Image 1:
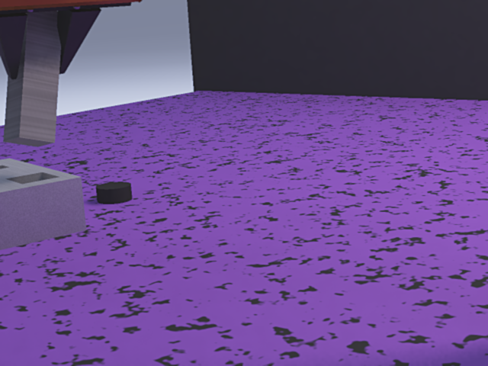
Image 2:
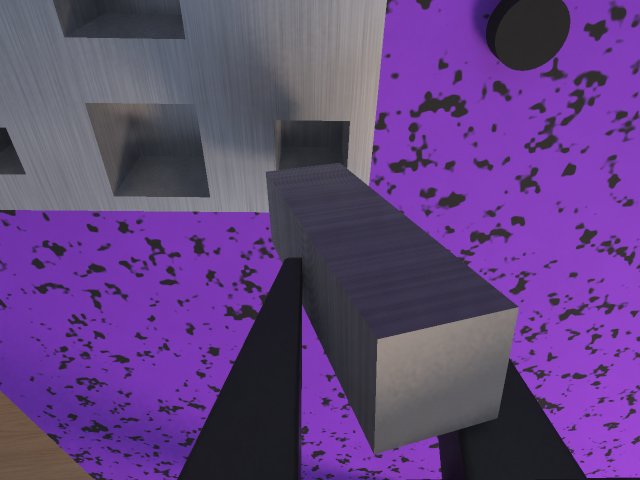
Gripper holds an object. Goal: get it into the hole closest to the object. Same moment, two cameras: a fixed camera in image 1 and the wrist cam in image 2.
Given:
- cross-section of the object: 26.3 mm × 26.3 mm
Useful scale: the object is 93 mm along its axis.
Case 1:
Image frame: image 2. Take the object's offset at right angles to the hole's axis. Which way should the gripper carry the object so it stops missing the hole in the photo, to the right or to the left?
It should carry it to the right.
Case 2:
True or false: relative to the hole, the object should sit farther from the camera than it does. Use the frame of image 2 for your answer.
False
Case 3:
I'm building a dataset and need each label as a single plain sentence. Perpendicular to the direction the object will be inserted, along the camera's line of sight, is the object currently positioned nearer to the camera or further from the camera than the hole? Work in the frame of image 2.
It is positioned further from the camera.
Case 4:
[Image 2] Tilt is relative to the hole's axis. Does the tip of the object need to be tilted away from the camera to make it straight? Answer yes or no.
no
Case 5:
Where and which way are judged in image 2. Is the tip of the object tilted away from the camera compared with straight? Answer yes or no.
yes
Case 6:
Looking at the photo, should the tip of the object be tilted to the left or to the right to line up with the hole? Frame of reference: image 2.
To the right.
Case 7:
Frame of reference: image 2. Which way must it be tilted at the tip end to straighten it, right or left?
right
